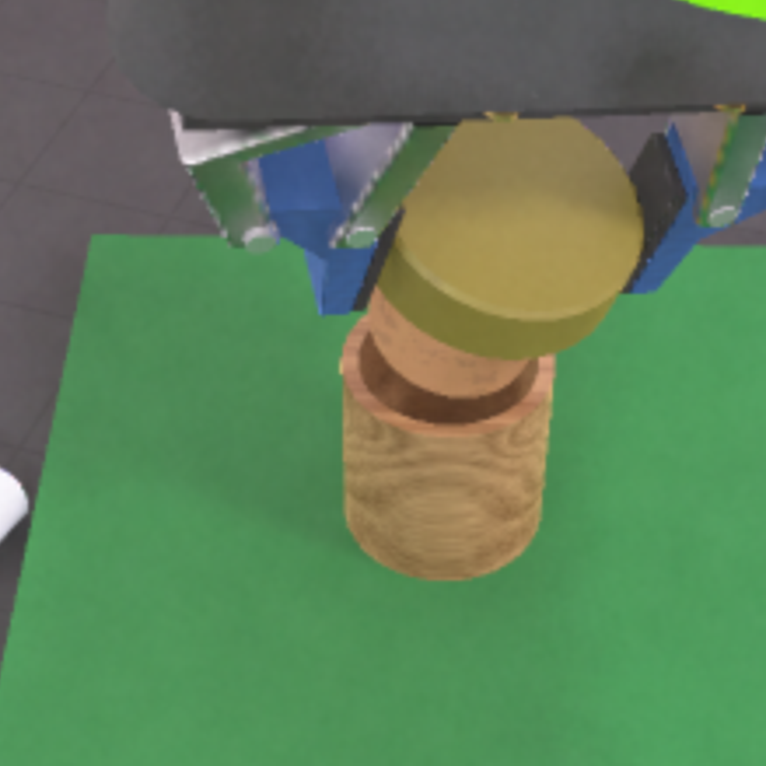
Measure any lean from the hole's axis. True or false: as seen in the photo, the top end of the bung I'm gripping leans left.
False

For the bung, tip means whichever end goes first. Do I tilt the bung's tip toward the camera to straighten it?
Yes.

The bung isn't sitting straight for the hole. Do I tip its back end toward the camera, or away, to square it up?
Away

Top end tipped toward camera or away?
toward
